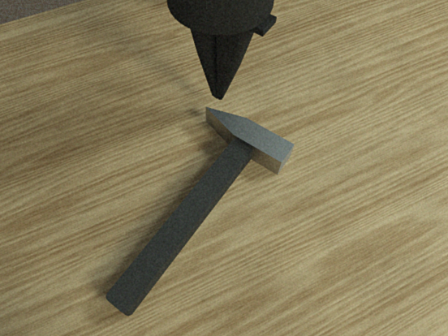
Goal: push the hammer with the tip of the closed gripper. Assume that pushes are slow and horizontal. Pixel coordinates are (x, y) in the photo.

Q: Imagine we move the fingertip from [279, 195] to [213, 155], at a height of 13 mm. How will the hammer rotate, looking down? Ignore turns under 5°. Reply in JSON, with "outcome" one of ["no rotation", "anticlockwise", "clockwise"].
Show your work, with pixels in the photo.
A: In the photo, it goes mostly left.
The center of mass is at [245, 148].
The push's line passes below the center of mass.
Pushing left, below the center of mass, turns it clockwise.
Answer: {"outcome": "clockwise"}
